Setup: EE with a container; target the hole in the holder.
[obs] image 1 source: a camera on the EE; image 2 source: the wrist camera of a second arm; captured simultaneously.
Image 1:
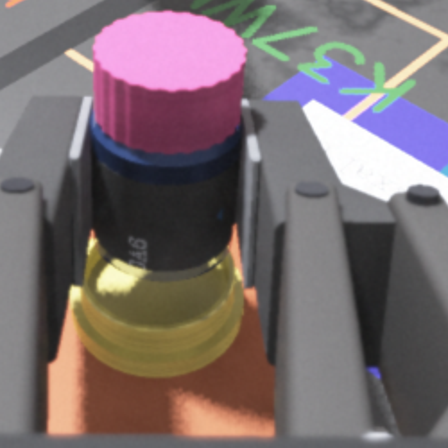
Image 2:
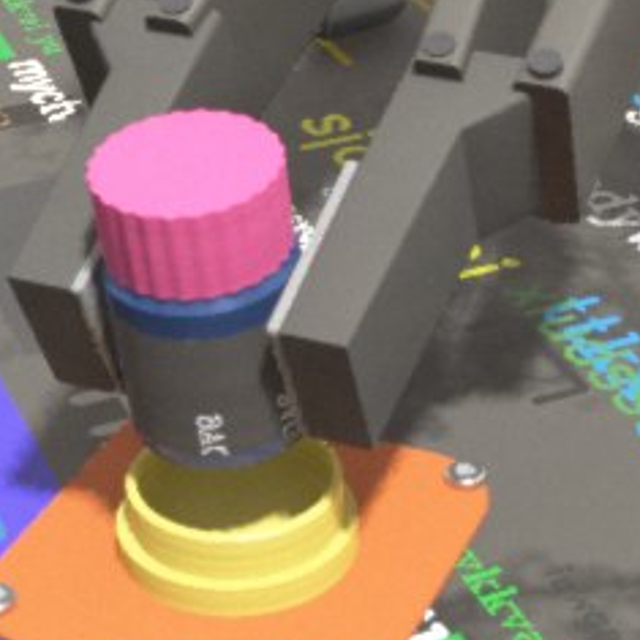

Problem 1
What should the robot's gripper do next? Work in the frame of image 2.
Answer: Tilt the container's top 4 deg to the right and 6 deg further from the camera, pivoting on its bottom. Move the container 1 mm nearer to the camera. Then guide it straight in.
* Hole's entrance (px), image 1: [157, 267]
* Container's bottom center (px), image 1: [162, 241]
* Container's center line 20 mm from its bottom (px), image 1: [165, 155]
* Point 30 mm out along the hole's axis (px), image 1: [158, 153]
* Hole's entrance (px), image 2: [234, 474]
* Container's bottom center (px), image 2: [228, 418]
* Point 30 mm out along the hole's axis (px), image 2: [221, 288]
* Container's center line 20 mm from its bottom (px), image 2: [208, 301]
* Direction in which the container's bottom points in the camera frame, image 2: [0.05, 0.71, 0.70]
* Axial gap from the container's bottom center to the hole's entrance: 9 mm
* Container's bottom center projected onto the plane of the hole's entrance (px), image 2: [231, 469]
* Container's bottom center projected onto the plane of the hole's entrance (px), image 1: [162, 271]
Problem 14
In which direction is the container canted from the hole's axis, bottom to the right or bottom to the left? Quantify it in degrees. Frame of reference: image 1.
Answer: 1 deg left
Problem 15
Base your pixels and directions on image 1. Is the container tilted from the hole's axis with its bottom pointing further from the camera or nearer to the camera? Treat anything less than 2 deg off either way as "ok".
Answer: Nearer
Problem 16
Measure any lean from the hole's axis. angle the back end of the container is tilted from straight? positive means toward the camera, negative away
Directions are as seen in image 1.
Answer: -7°
